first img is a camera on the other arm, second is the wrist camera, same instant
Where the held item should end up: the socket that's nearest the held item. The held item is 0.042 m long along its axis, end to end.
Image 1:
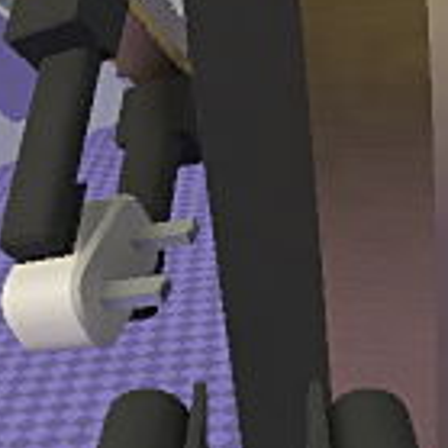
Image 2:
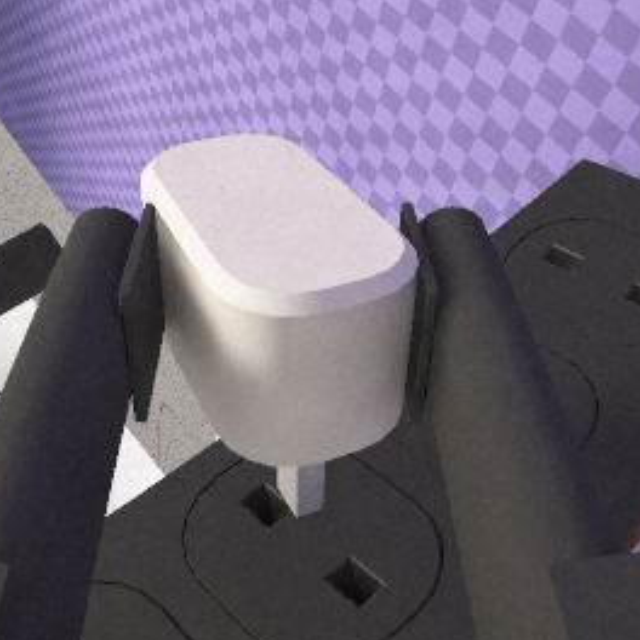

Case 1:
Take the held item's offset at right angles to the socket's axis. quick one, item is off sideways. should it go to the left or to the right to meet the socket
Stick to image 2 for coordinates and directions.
to the right
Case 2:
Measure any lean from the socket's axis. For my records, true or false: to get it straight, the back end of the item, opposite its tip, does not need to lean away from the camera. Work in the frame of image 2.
True
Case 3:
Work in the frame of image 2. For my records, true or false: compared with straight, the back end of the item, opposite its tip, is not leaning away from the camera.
False
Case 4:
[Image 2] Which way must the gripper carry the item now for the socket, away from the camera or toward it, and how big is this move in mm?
Toward the camera, 5 mm.
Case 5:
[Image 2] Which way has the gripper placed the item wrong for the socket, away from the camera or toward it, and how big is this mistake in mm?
Away from the camera, 5 mm.
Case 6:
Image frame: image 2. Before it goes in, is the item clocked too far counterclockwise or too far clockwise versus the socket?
clockwise
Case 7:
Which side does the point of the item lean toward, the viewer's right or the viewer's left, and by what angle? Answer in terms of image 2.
The viewer's left, 10°
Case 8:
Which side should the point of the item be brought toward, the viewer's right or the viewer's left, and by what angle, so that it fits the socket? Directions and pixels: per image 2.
The viewer's right, 10°
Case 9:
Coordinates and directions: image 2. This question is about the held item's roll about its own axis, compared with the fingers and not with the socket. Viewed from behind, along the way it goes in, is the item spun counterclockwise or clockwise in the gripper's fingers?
counterclockwise
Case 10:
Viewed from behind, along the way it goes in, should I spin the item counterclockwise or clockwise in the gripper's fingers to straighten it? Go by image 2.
clockwise
